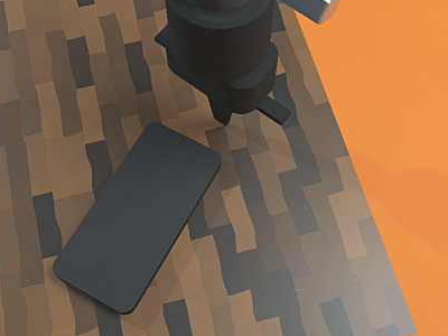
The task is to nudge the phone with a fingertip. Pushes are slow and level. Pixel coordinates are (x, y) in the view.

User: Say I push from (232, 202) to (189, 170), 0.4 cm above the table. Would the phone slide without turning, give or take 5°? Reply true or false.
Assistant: false
